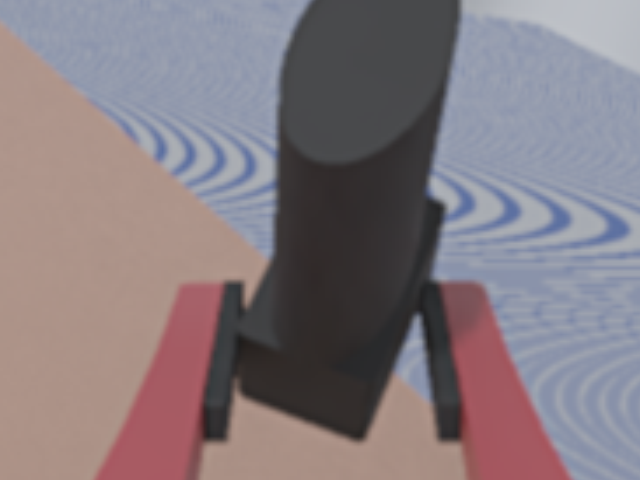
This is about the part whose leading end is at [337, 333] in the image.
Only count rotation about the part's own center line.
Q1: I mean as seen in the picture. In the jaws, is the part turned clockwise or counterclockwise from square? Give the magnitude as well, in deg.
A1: Clockwise, 22°

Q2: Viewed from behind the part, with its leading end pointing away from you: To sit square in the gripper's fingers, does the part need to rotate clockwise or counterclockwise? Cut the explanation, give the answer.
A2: Counterclockwise

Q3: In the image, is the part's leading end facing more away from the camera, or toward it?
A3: Away

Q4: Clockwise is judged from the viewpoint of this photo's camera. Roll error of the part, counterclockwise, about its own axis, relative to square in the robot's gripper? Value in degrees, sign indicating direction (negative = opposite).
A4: -22

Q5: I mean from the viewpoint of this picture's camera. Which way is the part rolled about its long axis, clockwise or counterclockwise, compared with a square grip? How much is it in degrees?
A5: Clockwise, 22°
